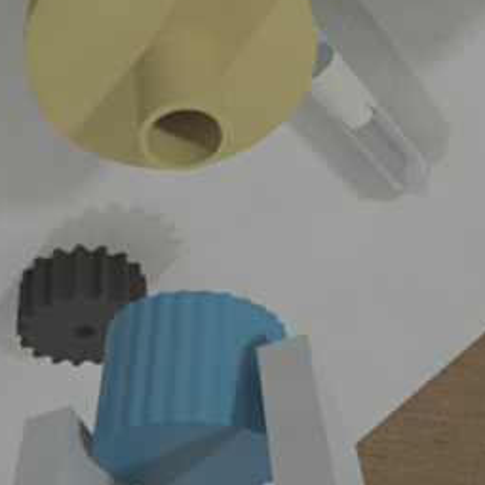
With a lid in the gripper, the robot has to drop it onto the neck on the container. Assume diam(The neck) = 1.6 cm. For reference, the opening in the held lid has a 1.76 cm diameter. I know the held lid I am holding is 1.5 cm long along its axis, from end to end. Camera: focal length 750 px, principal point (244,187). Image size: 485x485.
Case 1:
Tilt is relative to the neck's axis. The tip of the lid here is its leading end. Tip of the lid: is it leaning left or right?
Right.

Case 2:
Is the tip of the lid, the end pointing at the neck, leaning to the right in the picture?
Yes

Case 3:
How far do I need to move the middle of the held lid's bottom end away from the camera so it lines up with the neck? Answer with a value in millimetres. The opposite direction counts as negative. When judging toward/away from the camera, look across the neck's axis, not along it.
6.9

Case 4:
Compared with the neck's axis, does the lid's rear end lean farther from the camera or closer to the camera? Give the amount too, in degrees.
2.8 degrees farther

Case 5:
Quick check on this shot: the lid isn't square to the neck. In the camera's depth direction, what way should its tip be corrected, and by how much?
Away from the camera, 2.8°
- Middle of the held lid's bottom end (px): (198,338)
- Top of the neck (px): (184,138)
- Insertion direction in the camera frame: [-0.15, -0.72, 0.68]
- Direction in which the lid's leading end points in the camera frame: [0.01, -0.76, 0.65]
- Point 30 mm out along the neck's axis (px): (204,279)
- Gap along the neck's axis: 43.9 mm
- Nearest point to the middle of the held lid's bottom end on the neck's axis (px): (216,364)
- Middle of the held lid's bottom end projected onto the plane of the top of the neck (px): (169,109)
